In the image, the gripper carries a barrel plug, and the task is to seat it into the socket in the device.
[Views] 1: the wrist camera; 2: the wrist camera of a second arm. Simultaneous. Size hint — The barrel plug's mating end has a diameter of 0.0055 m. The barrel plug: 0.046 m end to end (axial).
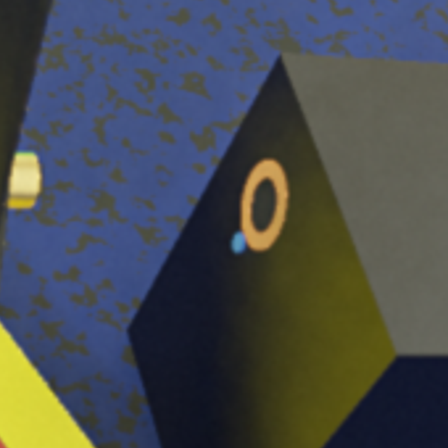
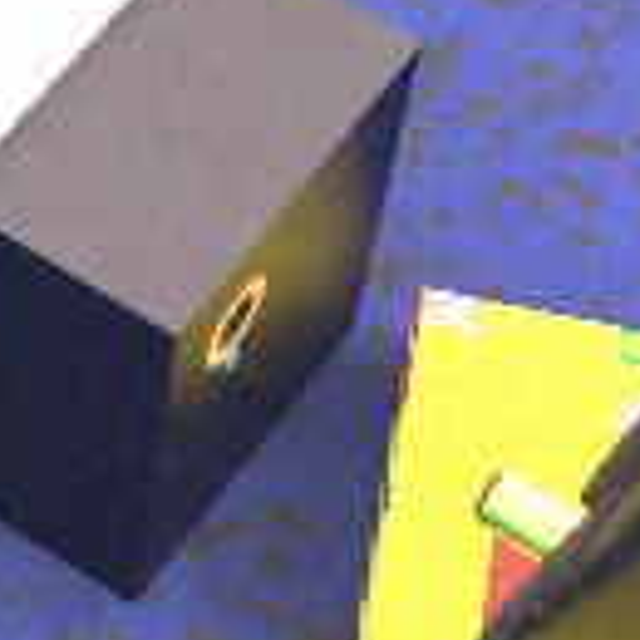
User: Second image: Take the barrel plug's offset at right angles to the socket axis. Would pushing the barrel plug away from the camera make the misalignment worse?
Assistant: No
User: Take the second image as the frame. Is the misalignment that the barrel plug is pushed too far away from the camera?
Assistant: No
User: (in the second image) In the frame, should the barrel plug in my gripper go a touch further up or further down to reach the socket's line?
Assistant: up
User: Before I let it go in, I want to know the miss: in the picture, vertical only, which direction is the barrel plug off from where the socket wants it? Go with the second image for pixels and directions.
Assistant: Down
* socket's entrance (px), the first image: (263, 205)
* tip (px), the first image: (37, 180)
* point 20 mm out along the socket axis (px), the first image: (92, 199)
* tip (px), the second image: (485, 490)
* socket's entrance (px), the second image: (235, 322)
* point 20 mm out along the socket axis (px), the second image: (434, 440)
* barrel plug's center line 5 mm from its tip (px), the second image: (537, 522)
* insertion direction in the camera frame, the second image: [-0.81, -0.48, 0.33]
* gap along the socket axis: 26.0 mm
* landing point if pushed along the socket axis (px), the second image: (223, 334)
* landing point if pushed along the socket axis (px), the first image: (260, 189)
